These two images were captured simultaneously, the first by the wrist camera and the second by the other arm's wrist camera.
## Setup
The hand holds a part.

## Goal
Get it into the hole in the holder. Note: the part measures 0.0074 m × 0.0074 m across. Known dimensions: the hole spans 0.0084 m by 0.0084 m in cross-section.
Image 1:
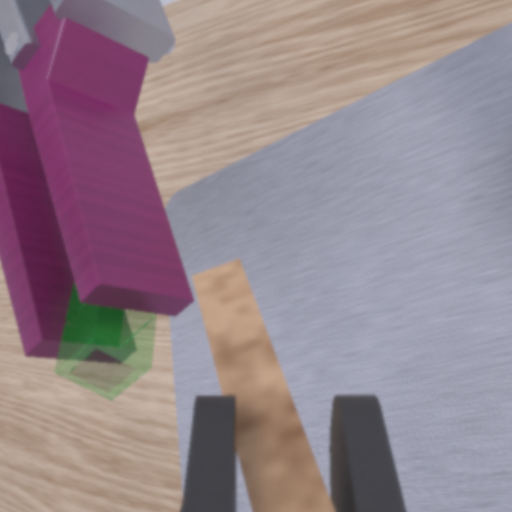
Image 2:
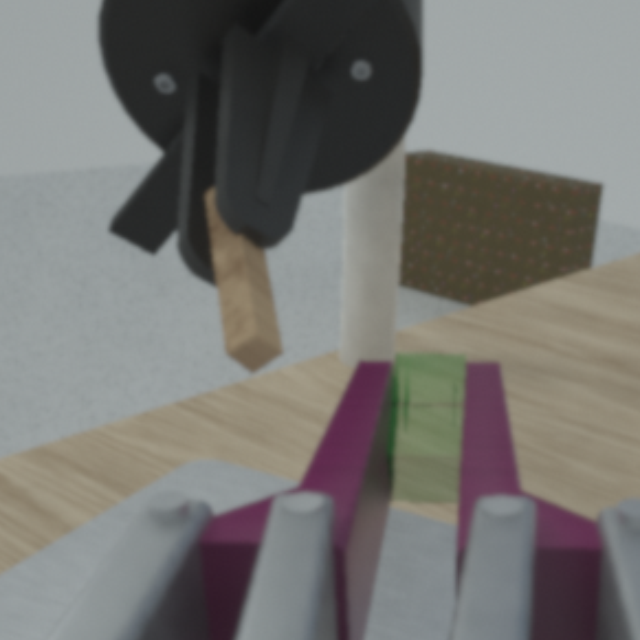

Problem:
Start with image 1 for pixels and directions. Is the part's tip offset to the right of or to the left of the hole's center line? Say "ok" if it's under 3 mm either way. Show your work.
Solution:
Tip at (222, 285), hole at (102, 371)
Gap along the axis ≈ 4.2 mm
Pushed straight in, it lands at (222, 266)
Its miss has a component of 109.6 px right
Scale that way ≈ 6.22 px/mm
Offset = 109.6 / 6.22 = 17.6 mm
=> right
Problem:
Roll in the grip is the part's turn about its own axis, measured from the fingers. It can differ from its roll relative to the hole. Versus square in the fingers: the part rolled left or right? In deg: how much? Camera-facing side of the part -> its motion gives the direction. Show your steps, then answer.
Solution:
Across its tip, its midline runs from (202, 292) to (242, 277)
Square in the fingers, that would run from (201, 287) to (243, 283)
So it's rolled about 17° left
=> left, 17°
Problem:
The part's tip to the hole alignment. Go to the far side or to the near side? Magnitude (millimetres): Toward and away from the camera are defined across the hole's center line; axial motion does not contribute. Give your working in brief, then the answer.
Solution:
Image 1: tip at (222, 285), hole at (102, 371)
Image 2: tip at (255, 355), hole at (432, 376)
Let g be the gap along the axis, d the offset away from image 1's camera, and s the offset to the right in image 1
s ≈ 17.6 mm
In image 1 it looks -14.8 mm out along the axis: 0.77 g + 0.63 d - 0.05 s = -14.8
In image 2 it looks 1.7 mm out along the axis: 0.72 g - 0.35 d - 0.61 s = 1.7
Solving: g = 4.1 mm, d = -27.1 mm
=> far side, 27.1 mm
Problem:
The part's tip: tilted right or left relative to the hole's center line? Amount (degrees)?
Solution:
left, 8°
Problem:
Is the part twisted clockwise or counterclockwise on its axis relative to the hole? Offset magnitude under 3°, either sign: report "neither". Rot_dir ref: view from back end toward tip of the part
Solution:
clockwise
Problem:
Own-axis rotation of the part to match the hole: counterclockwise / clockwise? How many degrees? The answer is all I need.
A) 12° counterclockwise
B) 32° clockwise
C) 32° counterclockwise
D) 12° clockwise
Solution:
C
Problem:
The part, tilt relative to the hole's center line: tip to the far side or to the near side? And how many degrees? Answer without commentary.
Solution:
far side, 13°
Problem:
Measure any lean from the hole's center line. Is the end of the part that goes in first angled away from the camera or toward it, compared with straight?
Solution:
away
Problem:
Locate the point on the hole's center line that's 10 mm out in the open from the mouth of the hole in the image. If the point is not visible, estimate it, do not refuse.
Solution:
(95, 419)
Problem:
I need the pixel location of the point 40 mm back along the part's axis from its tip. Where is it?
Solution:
(286, 486)
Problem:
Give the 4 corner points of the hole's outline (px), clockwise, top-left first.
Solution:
(68, 373), (96, 348), (136, 370), (108, 393)
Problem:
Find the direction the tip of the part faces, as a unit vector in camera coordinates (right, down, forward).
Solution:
[-0.21, -0.51, 0.83]
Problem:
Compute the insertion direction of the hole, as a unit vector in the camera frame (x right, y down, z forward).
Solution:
[-0.03, -0.68, 0.73]
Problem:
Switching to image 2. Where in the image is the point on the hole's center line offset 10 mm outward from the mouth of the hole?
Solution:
(434, 337)
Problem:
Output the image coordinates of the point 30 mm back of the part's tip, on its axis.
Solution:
(239, 253)
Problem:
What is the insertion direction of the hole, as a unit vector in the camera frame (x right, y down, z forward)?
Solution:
[-0.02, 0.75, -0.66]
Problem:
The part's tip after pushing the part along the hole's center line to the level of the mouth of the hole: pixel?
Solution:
(251, 372)
